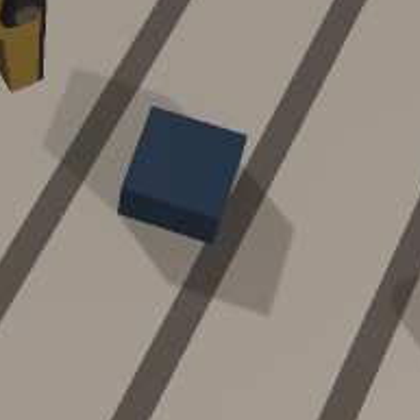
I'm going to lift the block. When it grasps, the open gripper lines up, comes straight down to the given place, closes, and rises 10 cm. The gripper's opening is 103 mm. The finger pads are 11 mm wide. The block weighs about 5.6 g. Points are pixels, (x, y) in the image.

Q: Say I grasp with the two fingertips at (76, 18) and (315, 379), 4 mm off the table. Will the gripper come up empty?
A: No
